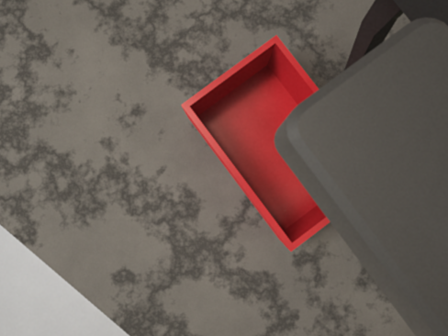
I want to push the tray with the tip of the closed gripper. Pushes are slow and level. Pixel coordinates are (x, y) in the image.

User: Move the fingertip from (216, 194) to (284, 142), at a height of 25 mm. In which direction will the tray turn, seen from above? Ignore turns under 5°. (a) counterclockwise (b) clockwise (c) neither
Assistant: c

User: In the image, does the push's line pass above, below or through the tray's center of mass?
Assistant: Through it

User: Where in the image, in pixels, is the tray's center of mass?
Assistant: (276, 145)

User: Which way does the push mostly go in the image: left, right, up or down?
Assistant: right
